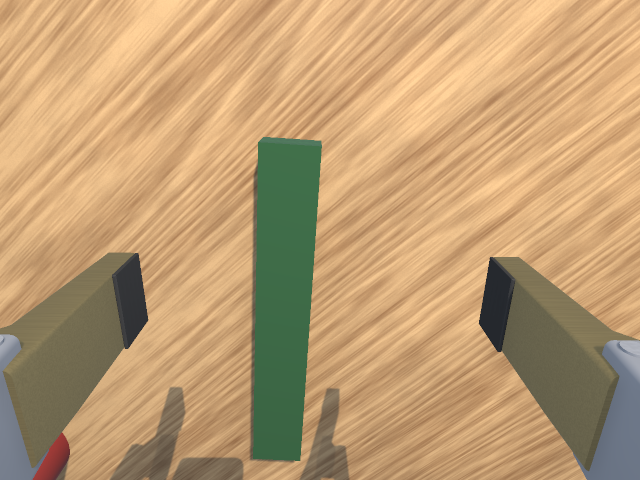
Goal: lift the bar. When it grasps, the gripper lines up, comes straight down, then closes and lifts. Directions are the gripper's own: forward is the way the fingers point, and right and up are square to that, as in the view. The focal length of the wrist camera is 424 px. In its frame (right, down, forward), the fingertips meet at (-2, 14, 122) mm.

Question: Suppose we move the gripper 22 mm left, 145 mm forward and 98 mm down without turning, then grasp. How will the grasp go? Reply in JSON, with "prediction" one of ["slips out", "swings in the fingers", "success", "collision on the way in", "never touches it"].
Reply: {"prediction": "success"}
